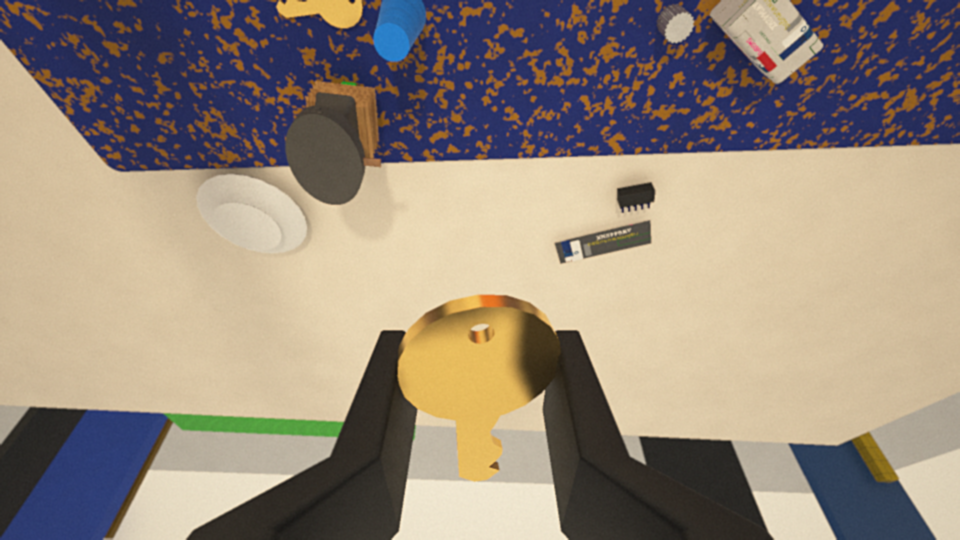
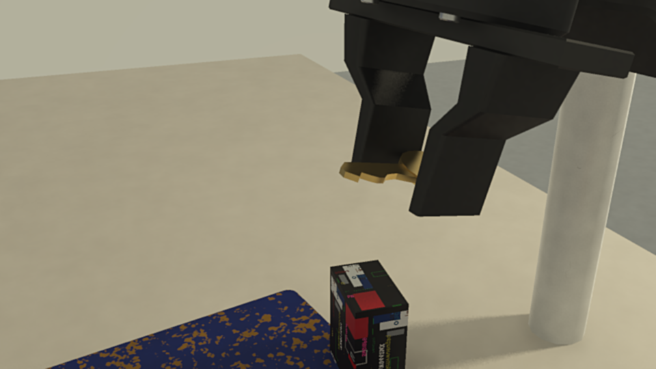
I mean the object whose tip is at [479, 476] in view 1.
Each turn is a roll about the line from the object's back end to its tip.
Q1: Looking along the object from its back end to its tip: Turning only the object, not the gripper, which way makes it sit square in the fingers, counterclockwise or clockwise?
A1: clockwise
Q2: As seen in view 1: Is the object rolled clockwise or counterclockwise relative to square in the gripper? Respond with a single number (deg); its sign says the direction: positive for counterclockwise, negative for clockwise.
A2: 9
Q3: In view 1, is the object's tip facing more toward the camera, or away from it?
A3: away
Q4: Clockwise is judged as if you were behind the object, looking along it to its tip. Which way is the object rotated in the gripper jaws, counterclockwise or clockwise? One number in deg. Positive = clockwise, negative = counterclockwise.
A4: -9
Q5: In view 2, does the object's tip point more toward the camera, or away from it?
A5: toward
